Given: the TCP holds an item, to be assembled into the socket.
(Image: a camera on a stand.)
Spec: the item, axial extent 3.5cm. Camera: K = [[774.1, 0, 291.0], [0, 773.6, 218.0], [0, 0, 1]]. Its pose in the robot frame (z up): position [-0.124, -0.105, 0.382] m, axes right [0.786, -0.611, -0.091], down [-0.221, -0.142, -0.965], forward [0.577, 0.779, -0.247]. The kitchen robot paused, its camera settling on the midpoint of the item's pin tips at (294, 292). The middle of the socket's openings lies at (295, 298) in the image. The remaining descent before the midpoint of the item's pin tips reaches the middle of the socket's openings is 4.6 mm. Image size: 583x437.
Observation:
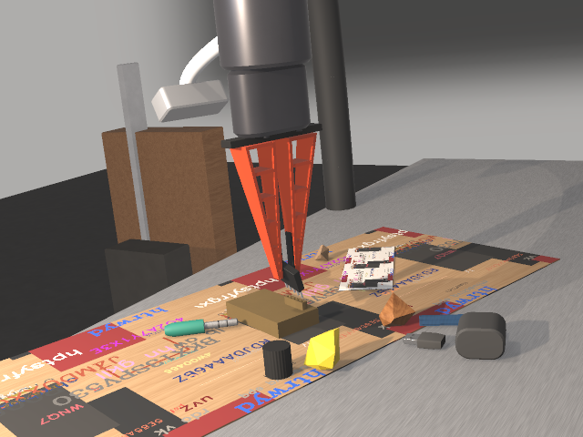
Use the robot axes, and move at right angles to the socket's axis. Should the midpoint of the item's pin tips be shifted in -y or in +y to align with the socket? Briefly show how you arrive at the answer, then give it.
Move right ≈ 0.0 mm, along [0.81, -0.59, 0.00]
Move away from the camera ≈ -4.2 mm, along [0.59, 0.81, 0.00]
y: 0.0 × -0.59 + -4.2 × 0.81 = -3.4 mm
Answer: -y
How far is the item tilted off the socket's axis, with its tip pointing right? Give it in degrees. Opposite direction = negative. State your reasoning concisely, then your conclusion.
Tip at (294, 292)
30 mm back along its center line: (287, 269)
If it were straight, that would be at (291, 260)
The difference has a component of 5.2 px left
At about 1.15 px/mm, that's 5.2 / 1.15 = 4.5 mm
Its tail end leans asin(4.5 / 30) = 9° that way, so its tip points right
Answer: 9
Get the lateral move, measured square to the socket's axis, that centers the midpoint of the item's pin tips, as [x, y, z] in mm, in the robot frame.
[-2.5, -3.4, 0.0]
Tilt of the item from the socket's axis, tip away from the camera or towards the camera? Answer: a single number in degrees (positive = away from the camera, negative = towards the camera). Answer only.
28
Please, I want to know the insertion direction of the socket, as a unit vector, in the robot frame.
[0.00, 0.00, -1.00]
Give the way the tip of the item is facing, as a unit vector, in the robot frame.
[0.40, 0.29, -0.87]
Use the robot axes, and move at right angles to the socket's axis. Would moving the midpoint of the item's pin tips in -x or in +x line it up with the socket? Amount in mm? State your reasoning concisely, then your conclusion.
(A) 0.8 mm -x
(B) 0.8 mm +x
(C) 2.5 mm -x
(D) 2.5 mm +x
Move right ≈ 0.0 mm, along [0.81, -0.59, 0.00]
Move away from the camera ≈ -4.2 mm, along [0.59, 0.81, 0.00]
x: 0.0 × 0.81 + -4.2 × 0.59 = -2.5 mm
Answer: C
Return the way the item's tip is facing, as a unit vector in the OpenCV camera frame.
[0.22, 0.71, 0.67]
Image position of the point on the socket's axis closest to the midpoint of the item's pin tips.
(294, 293)
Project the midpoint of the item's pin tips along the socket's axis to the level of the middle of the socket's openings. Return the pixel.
(295, 297)
